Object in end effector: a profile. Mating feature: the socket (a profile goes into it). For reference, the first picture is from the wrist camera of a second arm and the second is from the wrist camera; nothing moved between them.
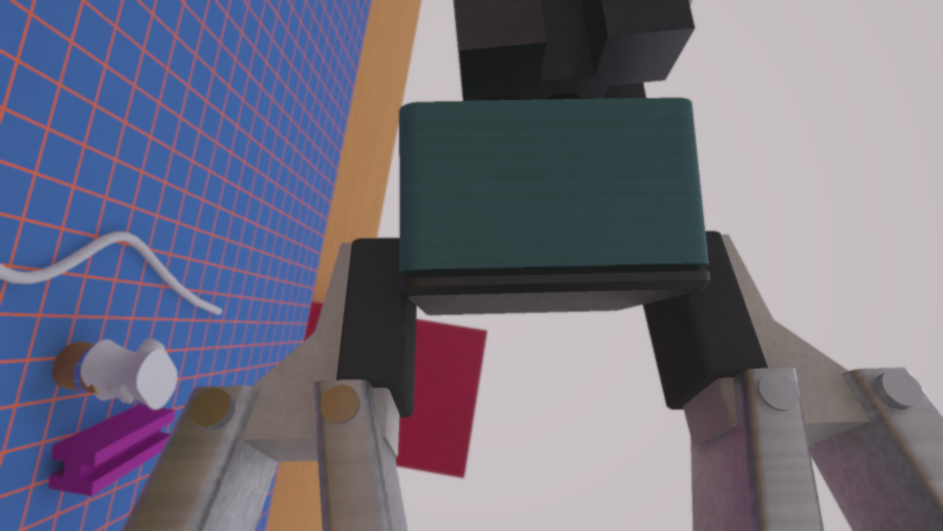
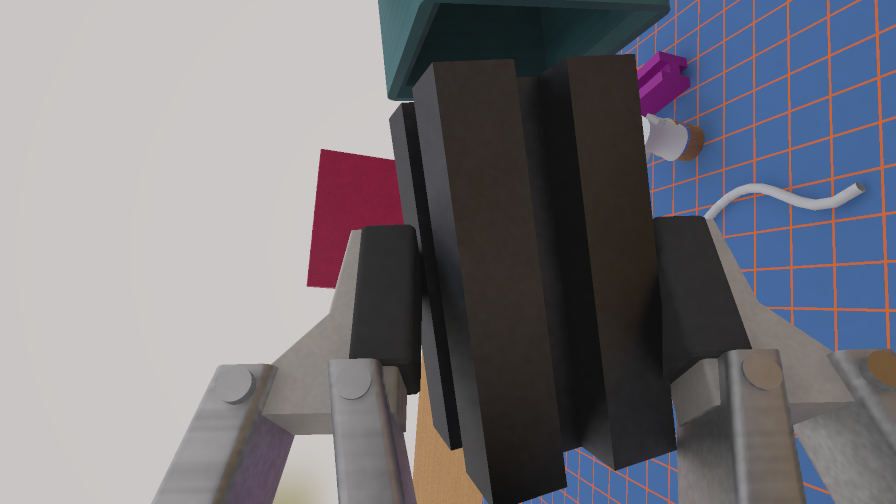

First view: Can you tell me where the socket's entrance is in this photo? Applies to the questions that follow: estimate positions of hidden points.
(529, 156)

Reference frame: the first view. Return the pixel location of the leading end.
(560, 104)

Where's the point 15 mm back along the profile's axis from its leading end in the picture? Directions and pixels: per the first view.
(548, 22)

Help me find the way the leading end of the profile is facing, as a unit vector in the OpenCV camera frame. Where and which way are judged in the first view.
[0.09, 0.97, -0.25]

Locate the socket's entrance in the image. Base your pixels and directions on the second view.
(508, 61)

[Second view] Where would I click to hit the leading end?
(496, 90)

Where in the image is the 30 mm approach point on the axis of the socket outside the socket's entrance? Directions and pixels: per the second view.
(526, 233)

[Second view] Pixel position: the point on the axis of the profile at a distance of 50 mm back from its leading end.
(534, 388)

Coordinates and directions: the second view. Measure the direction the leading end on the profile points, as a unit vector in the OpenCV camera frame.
[-0.14, -0.99, -0.08]

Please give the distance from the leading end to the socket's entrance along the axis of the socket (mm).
7 mm

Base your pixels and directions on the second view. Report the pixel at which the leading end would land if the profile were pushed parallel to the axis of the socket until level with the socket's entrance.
(491, 49)

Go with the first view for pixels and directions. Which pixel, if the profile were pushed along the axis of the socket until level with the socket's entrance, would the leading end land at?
(562, 145)

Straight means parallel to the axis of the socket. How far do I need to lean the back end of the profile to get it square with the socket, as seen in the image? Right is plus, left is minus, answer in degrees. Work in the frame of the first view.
4°

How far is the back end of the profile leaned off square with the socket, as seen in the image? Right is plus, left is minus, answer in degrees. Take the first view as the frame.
-4°

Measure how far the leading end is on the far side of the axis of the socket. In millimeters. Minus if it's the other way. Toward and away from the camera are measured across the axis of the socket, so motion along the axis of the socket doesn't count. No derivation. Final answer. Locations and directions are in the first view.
-3

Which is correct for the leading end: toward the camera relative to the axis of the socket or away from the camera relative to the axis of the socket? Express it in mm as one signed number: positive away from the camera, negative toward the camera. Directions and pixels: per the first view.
-3

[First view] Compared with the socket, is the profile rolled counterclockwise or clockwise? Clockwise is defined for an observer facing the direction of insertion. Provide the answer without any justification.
clockwise

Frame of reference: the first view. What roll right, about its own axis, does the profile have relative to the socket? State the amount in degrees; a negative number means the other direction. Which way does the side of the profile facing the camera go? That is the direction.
-2

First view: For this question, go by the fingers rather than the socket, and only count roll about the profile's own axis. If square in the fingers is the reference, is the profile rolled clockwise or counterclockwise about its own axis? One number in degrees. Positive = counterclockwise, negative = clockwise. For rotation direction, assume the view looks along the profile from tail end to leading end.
-19

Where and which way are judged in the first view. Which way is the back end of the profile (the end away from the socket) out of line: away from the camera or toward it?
Away from the camera

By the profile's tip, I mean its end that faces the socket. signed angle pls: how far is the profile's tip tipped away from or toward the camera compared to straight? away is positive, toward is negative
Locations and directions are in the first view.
-4°

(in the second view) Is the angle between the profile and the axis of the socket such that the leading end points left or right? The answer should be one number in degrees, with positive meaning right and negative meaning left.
-1
